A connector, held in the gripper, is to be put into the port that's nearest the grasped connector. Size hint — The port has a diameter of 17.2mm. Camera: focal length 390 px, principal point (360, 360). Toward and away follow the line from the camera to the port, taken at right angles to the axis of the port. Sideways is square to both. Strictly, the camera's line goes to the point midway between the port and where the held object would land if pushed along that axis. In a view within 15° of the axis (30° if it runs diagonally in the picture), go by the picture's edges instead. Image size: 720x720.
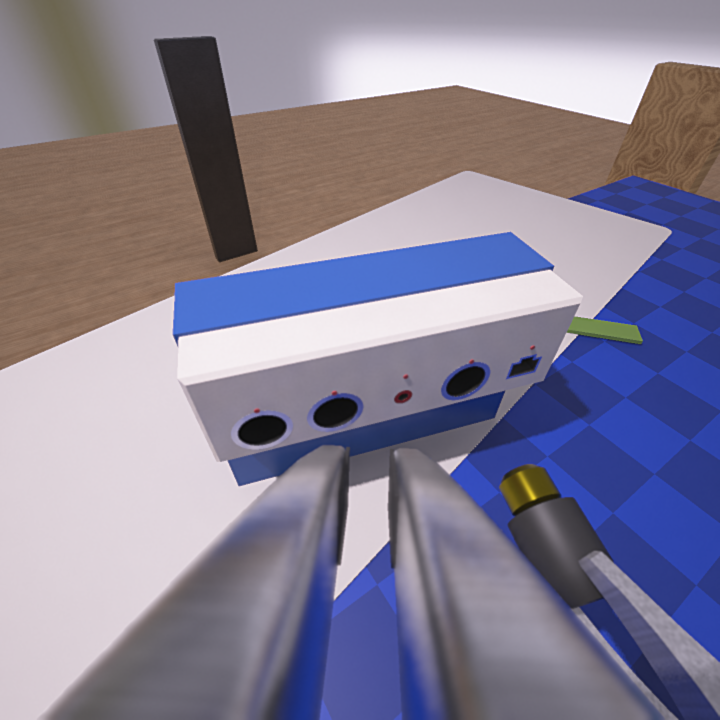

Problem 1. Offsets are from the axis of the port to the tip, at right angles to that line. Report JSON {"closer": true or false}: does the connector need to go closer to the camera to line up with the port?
{"closer": true}

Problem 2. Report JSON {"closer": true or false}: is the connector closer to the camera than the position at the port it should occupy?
{"closer": false}

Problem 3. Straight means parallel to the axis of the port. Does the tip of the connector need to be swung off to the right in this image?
No.

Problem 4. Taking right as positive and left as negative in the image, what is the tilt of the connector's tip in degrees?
5°

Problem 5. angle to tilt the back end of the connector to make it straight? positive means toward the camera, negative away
+2°

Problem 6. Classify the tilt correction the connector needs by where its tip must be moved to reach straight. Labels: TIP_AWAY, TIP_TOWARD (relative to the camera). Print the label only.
TIP_AWAY

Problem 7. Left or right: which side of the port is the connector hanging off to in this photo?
left
